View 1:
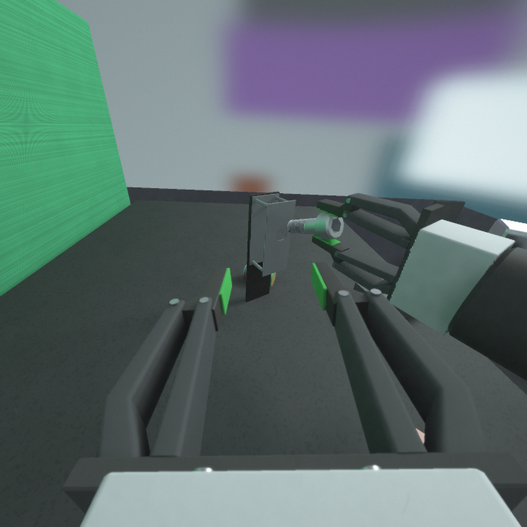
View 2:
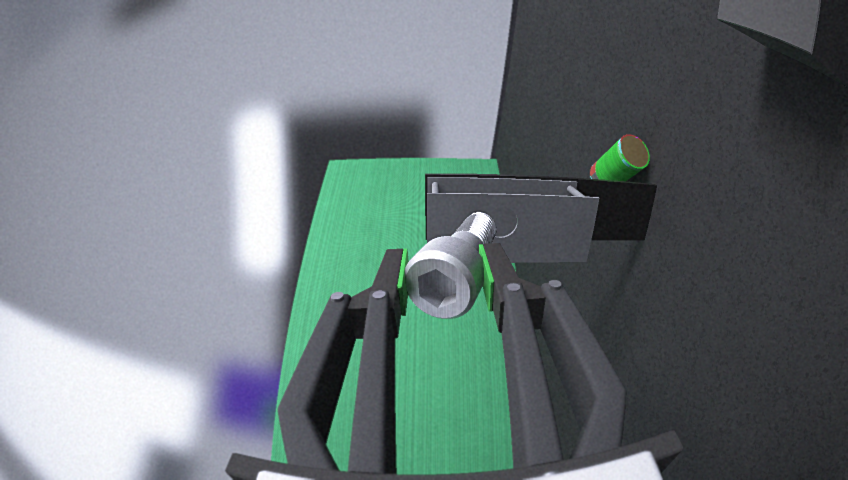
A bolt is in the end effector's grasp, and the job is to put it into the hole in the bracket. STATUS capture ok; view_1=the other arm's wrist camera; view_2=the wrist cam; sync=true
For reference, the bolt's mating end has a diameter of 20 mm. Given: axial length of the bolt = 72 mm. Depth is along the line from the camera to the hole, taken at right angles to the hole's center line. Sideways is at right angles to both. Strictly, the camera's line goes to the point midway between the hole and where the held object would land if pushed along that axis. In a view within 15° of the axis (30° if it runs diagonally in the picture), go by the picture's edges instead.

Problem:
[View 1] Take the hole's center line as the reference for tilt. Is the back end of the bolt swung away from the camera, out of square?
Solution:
No
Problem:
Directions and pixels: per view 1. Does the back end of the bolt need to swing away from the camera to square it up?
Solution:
Yes
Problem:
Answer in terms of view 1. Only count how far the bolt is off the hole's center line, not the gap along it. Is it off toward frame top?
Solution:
Yes
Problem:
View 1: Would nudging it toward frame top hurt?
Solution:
Yes
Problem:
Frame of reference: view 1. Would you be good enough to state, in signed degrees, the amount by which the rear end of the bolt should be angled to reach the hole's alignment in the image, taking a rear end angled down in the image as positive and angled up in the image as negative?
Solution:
+19°
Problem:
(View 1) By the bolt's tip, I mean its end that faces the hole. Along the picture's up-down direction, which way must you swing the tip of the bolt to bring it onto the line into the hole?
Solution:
Upward
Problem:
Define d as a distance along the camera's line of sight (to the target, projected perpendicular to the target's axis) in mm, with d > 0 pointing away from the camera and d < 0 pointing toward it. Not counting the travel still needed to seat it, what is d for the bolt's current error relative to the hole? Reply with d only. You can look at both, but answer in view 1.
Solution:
-5.5
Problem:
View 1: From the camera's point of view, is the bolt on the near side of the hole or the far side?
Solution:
The near side.
